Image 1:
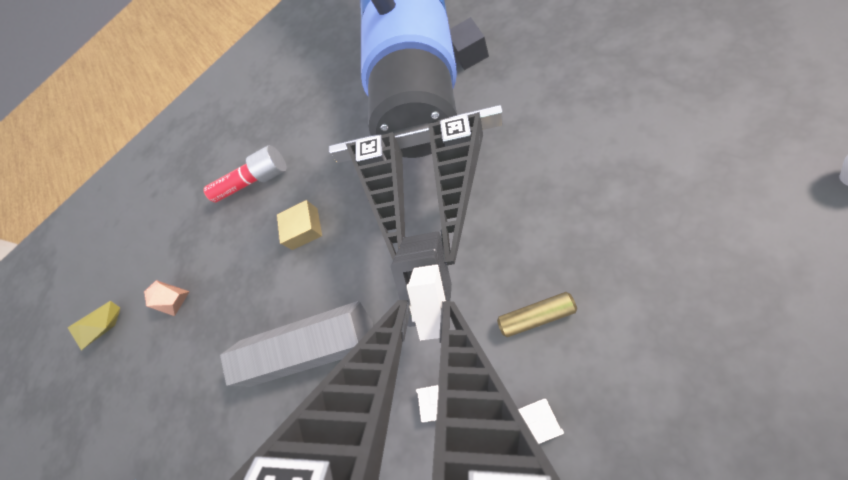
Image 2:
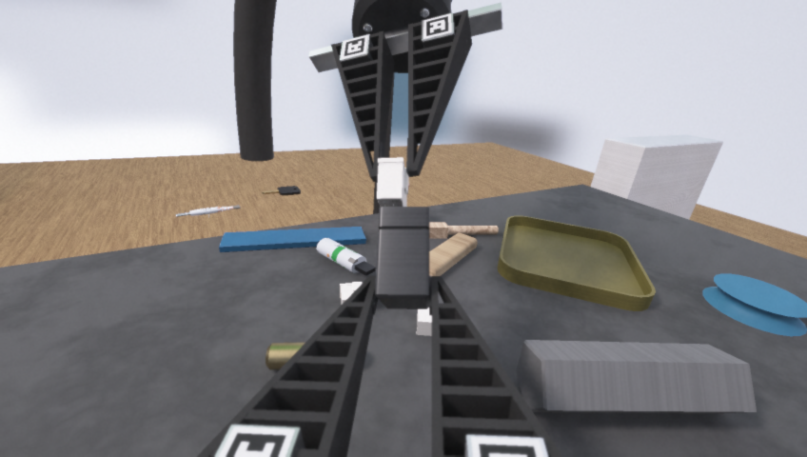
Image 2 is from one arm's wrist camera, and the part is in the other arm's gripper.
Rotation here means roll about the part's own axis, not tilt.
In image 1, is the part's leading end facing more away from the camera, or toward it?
Away
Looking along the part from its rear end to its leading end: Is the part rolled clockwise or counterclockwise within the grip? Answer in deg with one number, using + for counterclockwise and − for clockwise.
11
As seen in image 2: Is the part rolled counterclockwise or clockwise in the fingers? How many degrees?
11° clockwise
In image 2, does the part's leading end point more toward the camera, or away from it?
Toward
